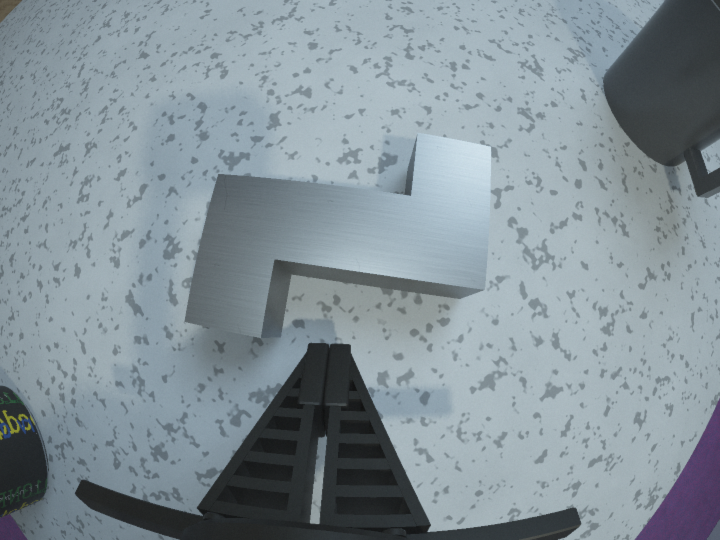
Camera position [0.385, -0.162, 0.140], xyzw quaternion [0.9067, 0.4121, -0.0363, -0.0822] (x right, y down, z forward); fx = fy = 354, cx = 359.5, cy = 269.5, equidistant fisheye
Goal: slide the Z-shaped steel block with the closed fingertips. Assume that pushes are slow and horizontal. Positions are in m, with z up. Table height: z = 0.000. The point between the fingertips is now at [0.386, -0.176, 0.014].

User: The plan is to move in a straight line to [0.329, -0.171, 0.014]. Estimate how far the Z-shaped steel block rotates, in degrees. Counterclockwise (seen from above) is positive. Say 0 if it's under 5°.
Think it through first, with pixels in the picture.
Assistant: The push goes from [330, 361] to [244, 234].
In the picture, it goes mostly up.
The center of mass is at [345, 238].
The push's line passes left of the center of mass.
Pushing up, left of the center of mass, turns it clockwise.
Answer: -32
